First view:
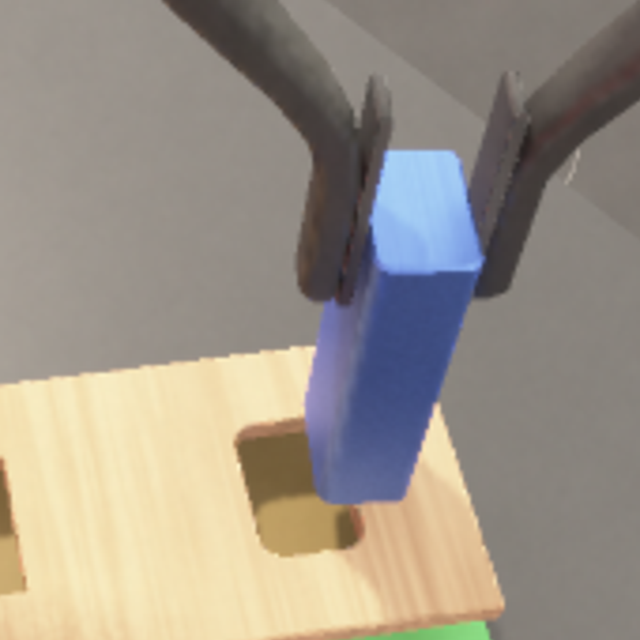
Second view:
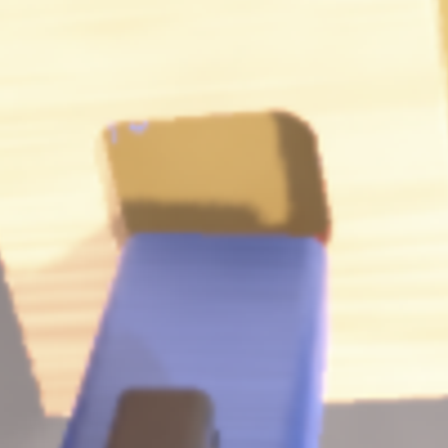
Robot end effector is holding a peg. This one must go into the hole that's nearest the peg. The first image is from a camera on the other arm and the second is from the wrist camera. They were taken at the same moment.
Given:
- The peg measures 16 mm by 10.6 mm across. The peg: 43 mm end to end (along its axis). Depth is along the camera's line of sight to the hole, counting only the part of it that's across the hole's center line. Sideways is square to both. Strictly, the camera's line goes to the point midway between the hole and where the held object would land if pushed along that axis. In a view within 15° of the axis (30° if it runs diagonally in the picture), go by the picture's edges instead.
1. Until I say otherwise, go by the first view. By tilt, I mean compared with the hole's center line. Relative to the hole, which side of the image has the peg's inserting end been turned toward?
Right

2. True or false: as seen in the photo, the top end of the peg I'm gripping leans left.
True

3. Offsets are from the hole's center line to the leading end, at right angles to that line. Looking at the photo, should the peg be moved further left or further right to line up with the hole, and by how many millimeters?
Further left, 4.4 mm

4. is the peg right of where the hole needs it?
yes

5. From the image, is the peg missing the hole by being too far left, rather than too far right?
No

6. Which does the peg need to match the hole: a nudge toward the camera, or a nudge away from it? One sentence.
It needs a nudge toward the camera.

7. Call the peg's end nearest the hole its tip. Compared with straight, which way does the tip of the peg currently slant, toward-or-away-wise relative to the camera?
Toward the camera

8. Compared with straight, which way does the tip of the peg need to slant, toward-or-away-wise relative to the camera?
Away from the camera

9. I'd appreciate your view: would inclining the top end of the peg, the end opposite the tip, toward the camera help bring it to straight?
Yes

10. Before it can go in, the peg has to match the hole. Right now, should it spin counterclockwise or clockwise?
counterclockwise

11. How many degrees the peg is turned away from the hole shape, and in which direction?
8° clockwise
